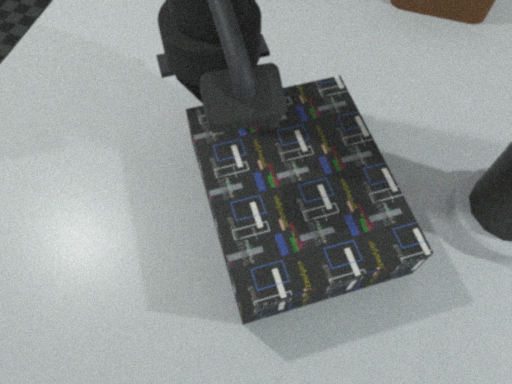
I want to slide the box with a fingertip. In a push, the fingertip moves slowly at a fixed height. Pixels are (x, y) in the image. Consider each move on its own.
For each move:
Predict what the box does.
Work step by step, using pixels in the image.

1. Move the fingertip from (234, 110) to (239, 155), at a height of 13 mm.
Center of mass: (295, 189)
Looking along the push, its line passes 46 mm right of the center of mass.
Pushing on the right turns it counterclockwise.
Answer: It slides, and turns counterclockwise by about 5° (seen from above).

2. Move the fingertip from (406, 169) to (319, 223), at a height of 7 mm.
Center of mass: (295, 189)
Looking along the push, its line passes 33 mm left of the center of mass.
Pushing on the left turns it clockwise.
Answer: It slides, and turns clockwise by about 15° (seen from above).

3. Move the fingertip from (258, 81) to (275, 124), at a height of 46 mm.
Center of mass: (295, 189)
Looking along the push, its line passes 1 mm right of the center of mass.
That leaves almost no lever to turn it.
Answer: It slides along with almost no turn.

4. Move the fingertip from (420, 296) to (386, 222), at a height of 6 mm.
Center of mass: (295, 189)
Looking along the push, its line passes 75 mm right of the center of mass.
Pushing on the right turns it counterclockwise.
Answer: It slides, and turns counterclockwise by about 15° (seen from above).

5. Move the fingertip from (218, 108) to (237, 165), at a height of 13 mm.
Center of mass: (295, 189)
Looking along the push, its line passes 42 mm right of the center of mass.
Pushing on the right turns it counterclockwise.
Answer: It slides, and turns counterclockwise by about 5° (seen from above).
